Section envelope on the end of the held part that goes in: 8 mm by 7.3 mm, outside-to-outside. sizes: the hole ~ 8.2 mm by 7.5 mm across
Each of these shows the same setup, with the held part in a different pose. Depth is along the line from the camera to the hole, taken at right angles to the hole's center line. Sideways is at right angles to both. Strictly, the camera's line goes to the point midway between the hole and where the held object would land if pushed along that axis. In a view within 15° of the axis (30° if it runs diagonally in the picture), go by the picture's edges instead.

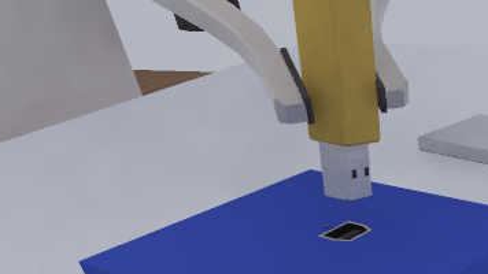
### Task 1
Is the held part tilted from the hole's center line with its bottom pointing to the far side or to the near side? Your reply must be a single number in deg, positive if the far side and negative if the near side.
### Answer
-5.5

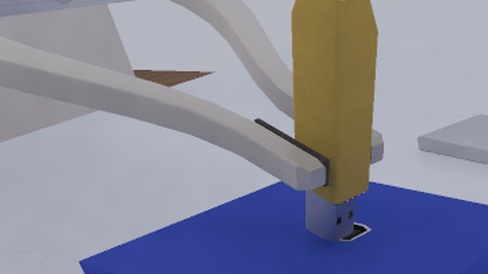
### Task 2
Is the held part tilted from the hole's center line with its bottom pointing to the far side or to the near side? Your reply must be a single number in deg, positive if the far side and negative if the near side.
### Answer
16.9

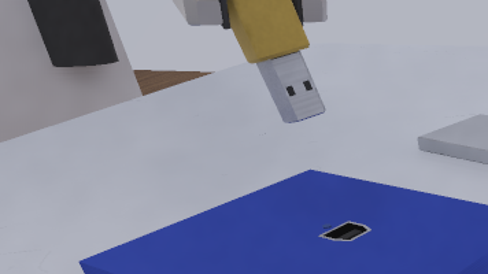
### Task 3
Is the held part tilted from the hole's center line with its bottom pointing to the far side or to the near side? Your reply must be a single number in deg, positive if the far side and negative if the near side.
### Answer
-8.2

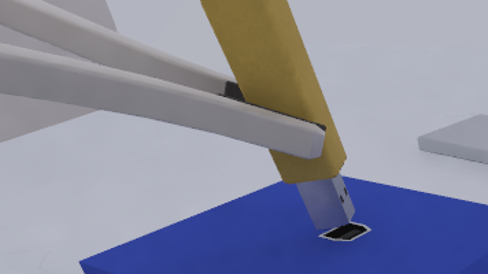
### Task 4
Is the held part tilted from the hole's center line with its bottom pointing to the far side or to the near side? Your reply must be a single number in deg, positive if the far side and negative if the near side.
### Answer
3.8

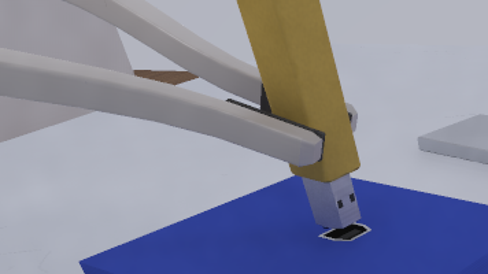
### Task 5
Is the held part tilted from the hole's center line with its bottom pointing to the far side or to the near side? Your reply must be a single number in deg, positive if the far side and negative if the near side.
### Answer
2.8

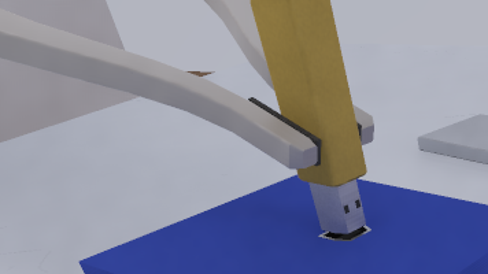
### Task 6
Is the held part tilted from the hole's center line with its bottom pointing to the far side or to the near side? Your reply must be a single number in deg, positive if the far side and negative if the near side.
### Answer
0.0

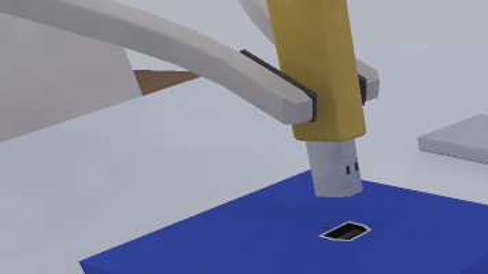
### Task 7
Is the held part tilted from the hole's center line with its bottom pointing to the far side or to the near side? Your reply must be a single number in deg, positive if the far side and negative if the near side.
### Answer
-6.4
